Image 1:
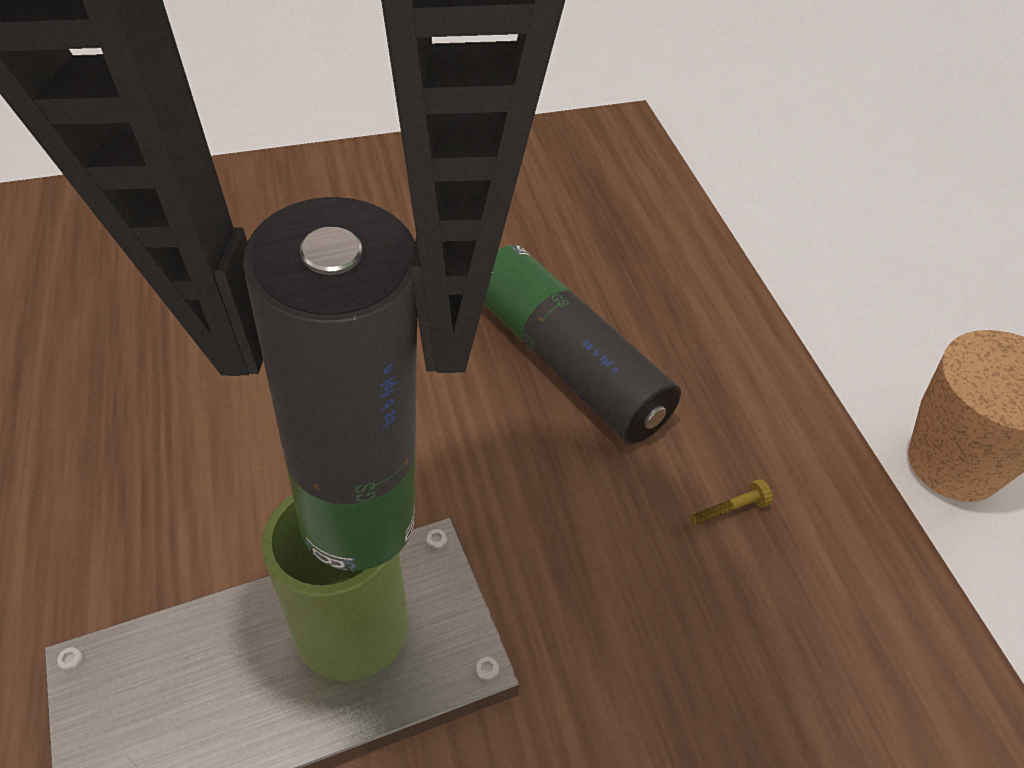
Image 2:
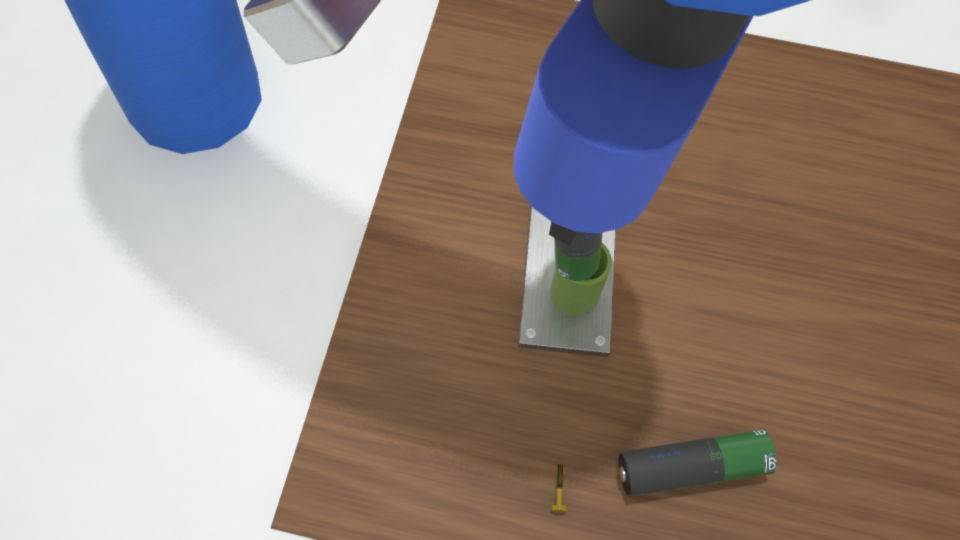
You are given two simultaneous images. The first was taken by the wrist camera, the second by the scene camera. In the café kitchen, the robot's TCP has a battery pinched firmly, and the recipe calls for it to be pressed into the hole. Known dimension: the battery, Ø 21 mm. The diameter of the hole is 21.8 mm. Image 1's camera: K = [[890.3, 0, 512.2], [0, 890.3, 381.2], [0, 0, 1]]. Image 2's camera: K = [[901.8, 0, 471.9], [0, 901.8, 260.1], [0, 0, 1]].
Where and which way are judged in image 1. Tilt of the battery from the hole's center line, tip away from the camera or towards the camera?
away

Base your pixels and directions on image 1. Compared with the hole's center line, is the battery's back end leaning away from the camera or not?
no

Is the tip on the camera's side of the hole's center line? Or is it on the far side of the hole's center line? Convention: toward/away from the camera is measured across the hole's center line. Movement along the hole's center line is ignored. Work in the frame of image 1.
camera's side

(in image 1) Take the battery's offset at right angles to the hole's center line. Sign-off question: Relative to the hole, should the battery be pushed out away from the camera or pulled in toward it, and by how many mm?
Out away from the camera, 4.2 mm

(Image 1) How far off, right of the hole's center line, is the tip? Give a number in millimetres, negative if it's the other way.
5.9

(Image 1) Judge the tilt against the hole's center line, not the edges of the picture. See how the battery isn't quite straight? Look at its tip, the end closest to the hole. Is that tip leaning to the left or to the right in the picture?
Left

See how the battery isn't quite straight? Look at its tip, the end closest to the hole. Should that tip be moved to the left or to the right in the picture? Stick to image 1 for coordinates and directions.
Right
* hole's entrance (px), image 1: (328, 534)
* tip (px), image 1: (357, 518)
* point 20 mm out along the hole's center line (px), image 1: (313, 475)
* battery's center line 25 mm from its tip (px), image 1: (350, 447)
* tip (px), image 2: (577, 260)
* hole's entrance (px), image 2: (584, 259)
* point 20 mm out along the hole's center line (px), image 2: (590, 240)
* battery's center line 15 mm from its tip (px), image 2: (577, 246)
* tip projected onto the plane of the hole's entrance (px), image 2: (574, 269)
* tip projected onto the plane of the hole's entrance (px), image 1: (362, 544)

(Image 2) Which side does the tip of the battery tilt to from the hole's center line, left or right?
right

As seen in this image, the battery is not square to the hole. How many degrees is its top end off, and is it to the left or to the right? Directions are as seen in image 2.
5 degrees, to the left

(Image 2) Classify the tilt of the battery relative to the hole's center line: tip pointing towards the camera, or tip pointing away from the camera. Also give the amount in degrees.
3 degrees away

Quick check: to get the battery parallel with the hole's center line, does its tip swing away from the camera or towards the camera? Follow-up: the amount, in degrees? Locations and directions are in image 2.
3 degrees towards
